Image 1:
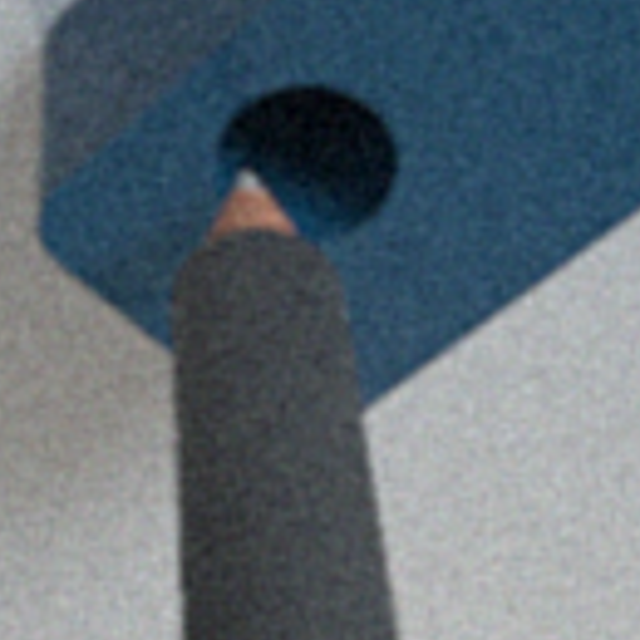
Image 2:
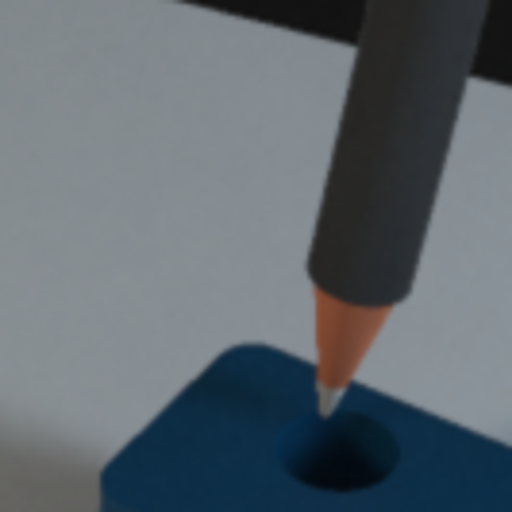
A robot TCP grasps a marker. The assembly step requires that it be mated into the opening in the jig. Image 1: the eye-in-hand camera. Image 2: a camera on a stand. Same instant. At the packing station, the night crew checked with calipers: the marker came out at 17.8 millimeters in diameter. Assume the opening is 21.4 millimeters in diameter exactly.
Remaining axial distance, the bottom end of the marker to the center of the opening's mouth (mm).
2.4 mm
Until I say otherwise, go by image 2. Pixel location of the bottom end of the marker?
[324, 413]
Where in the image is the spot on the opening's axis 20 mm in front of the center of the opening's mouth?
[345, 356]
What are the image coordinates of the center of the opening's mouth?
[337, 450]
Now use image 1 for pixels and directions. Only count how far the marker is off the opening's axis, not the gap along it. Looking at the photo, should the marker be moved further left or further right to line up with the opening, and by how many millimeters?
Further right, 7.0 mm
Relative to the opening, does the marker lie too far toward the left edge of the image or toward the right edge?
It lies too far toward the left edge.
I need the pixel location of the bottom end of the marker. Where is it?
[245, 182]
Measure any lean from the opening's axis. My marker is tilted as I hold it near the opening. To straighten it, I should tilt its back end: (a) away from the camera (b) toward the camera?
a
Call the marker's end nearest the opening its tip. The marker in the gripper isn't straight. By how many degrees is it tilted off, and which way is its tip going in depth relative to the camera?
8°, tip away from the camera
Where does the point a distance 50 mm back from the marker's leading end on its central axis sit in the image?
[268, 416]
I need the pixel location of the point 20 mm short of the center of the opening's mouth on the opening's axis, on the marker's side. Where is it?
[318, 271]
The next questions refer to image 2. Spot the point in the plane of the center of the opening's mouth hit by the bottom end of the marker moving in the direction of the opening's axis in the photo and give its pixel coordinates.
[324, 424]
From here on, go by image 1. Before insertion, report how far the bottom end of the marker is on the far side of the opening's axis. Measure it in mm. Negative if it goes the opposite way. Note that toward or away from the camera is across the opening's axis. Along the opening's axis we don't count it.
-0.2
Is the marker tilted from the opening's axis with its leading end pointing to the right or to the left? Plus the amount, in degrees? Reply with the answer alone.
left, 1 degree
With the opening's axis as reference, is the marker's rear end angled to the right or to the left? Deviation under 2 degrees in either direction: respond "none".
none
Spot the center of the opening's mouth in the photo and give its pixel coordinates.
[306, 166]
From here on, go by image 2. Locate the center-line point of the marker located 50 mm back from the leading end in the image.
[387, 165]
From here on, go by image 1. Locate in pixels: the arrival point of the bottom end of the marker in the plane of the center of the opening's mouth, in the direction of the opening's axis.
[244, 169]
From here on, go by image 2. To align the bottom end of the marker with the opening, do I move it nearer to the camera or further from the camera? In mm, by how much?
nearer, 6.5 mm
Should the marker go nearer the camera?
Yes
